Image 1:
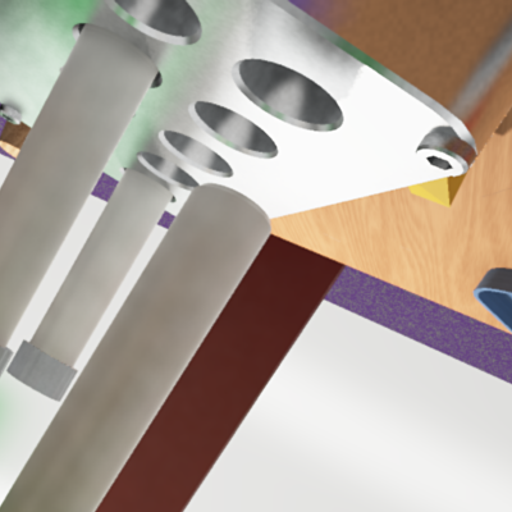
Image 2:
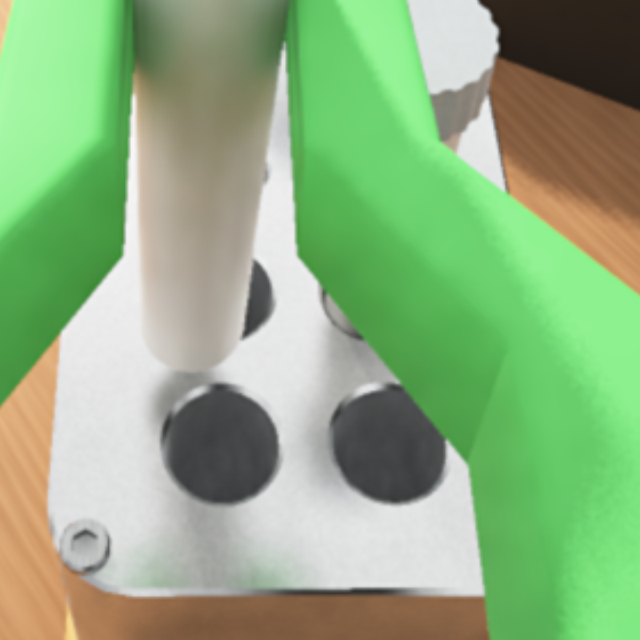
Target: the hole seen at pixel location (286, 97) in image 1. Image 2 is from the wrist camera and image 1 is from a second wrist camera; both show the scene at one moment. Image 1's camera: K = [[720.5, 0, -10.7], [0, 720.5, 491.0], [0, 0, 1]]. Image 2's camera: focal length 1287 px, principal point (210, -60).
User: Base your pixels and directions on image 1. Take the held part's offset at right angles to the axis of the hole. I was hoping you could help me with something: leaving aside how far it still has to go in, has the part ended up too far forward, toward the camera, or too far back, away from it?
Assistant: back

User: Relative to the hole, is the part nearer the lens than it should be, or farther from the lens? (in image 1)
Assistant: Farther

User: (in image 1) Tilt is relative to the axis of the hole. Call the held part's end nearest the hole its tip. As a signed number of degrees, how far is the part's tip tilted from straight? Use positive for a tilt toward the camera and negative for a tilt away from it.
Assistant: -6°

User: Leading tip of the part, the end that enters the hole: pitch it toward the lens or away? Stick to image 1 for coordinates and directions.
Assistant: Toward the lens

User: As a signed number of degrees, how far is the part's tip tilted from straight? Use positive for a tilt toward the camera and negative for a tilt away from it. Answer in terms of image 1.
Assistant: -6°
